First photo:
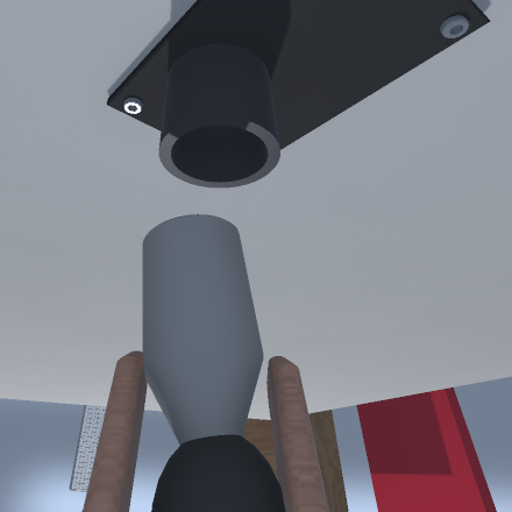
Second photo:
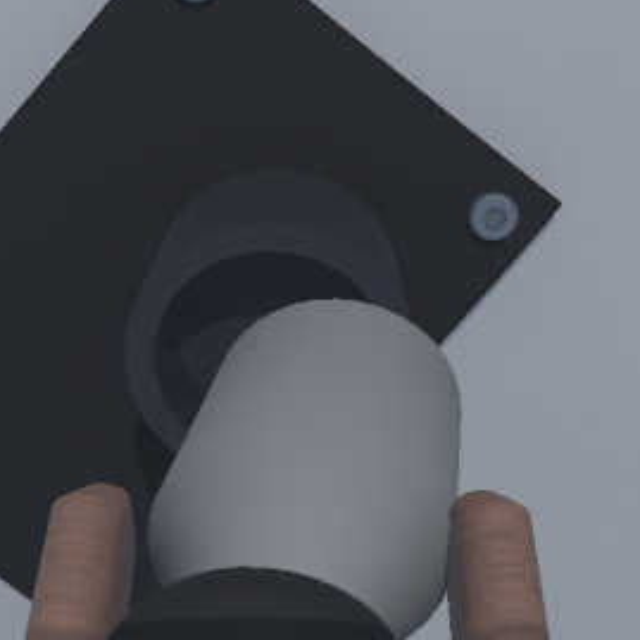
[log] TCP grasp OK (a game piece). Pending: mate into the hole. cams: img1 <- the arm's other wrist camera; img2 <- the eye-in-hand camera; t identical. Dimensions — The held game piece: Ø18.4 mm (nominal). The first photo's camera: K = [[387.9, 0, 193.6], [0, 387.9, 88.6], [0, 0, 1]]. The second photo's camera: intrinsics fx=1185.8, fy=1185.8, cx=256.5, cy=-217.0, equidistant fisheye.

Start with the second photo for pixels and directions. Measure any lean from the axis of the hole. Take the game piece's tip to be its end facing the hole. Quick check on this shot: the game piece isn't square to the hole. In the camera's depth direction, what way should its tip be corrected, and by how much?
Away from the camera, 4°
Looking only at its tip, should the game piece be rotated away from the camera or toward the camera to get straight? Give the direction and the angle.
Away from the camera, 4°
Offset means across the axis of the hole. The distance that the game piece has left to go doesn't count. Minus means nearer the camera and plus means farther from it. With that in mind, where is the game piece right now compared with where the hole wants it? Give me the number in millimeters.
-2.9 mm
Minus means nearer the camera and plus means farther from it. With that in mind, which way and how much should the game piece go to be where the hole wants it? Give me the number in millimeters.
+2.9 mm
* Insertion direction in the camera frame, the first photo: [0.03, -0.71, 0.70]
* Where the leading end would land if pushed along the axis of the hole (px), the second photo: (332, 330)
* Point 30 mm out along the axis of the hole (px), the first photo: (221, 311)
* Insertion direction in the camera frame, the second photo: [0.04, 0.11, 0.99]
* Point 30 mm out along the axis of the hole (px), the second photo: (257, 518)
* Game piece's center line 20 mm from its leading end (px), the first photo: (203, 363)
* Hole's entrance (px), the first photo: (219, 156)
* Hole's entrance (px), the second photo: (270, 360)
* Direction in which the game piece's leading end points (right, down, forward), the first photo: [-0.10, -0.65, 0.76]
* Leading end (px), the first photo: (191, 239)
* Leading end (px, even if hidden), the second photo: (337, 405)
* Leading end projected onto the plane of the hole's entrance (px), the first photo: (194, 163)
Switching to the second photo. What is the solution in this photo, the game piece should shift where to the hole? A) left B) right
A
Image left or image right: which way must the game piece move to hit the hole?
Image left
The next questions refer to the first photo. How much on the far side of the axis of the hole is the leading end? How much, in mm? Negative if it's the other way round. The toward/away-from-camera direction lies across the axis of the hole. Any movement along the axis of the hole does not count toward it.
+3.0
